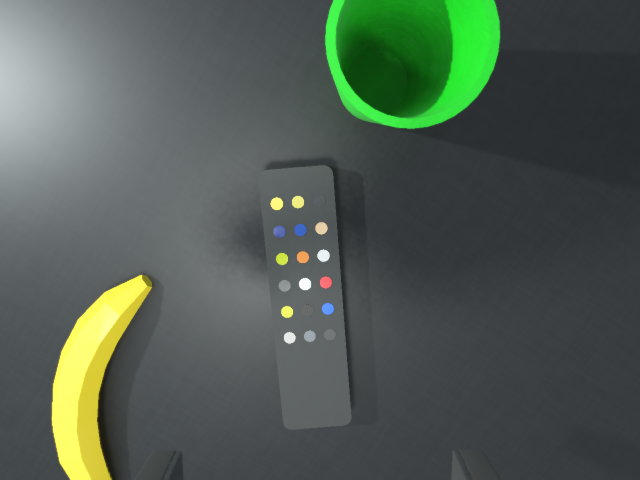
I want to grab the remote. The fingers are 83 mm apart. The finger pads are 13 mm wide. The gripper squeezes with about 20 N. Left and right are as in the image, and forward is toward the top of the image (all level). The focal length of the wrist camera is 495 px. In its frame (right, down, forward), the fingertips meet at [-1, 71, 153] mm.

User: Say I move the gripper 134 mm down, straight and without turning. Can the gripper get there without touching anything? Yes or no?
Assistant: Yes

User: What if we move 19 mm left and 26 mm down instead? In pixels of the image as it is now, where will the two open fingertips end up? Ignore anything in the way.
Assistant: [149, 424] and [379, 423]
